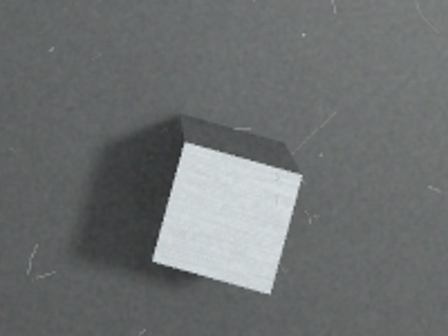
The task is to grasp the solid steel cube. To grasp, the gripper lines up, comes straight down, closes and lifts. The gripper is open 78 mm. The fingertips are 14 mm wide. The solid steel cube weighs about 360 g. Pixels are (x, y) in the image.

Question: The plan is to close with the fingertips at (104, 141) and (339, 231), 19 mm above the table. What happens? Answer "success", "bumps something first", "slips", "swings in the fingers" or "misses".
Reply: success
